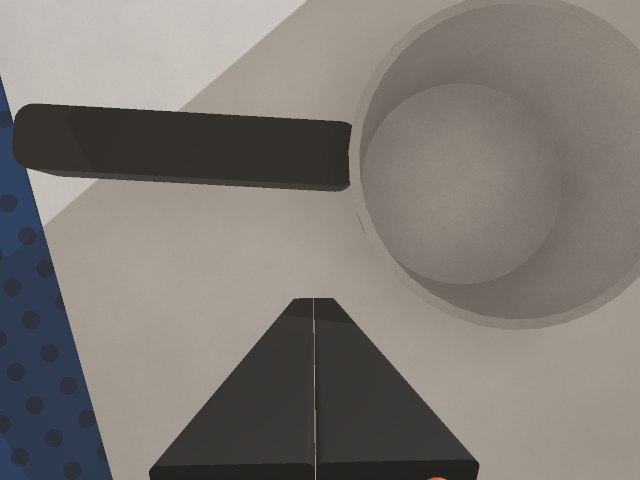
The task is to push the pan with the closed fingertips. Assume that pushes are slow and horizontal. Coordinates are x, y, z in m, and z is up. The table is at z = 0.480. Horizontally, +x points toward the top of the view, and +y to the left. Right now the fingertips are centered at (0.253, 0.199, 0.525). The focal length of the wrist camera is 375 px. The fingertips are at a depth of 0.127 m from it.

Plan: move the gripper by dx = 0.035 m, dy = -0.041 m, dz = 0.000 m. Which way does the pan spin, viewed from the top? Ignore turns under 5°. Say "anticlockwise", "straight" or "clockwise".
straight
